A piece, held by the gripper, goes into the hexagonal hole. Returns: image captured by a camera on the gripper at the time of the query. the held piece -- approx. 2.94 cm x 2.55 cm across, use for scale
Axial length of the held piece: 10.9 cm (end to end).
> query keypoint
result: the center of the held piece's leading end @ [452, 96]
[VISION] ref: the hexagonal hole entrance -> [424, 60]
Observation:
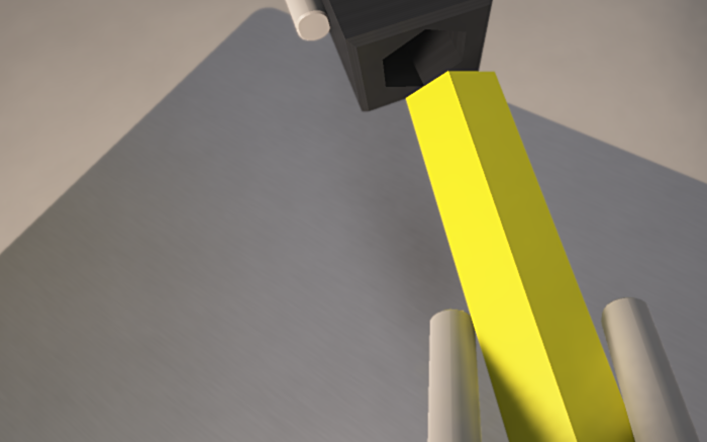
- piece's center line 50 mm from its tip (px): [510, 267]
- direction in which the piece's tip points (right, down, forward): [-0.28, -0.88, 0.38]
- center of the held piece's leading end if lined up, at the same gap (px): [444, 101]
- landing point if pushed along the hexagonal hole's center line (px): [432, 56]
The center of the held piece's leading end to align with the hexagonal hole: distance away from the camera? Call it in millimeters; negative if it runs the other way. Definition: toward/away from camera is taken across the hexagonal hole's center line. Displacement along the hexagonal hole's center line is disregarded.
0.2
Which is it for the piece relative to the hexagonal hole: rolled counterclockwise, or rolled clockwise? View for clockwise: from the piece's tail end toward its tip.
counterclockwise
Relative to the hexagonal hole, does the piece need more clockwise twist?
Yes.
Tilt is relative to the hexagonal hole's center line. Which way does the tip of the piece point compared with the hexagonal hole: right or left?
Right
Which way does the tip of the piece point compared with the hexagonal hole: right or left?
Right
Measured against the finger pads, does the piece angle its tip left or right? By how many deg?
left, 13 degrees
